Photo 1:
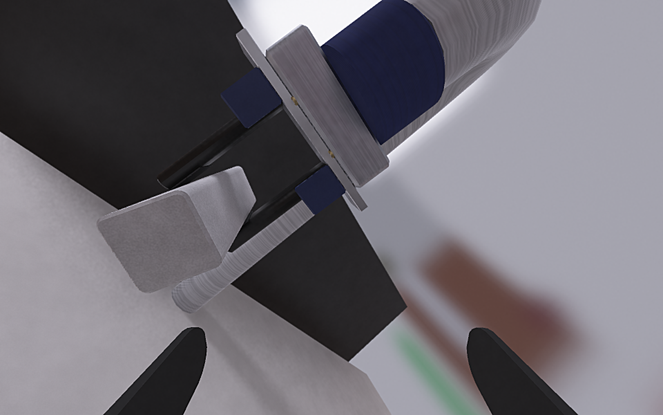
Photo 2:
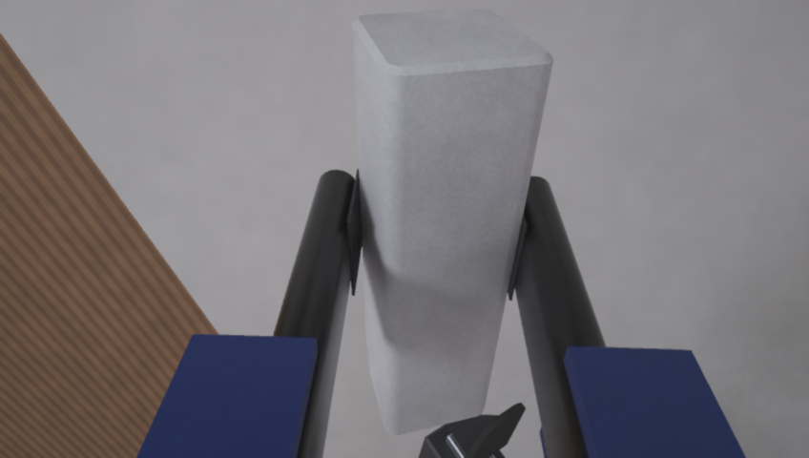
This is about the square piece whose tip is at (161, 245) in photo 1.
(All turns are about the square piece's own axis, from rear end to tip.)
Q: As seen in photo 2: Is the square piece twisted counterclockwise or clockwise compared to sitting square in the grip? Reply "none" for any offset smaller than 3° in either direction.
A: Counterclockwise

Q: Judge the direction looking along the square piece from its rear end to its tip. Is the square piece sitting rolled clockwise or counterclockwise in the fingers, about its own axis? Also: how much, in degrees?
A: Counterclockwise, 17°

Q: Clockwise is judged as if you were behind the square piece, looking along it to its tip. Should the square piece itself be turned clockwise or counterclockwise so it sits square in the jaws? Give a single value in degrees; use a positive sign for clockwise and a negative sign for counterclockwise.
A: 17

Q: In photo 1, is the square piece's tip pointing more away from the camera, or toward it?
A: Toward
